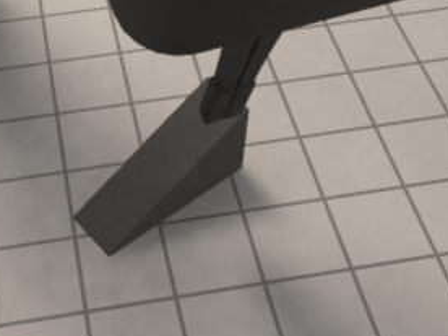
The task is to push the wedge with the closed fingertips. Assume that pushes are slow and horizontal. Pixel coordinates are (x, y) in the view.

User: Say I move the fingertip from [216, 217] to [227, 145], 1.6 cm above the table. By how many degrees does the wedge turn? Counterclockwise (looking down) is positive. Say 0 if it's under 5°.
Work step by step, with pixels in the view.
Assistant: In the view, it goes mostly up.
The center of mass is at [179, 161].
The push's line passes right of the center of mass.
Pushing up, right of the center of mass, turns it counterclockwise.
Answer: 14
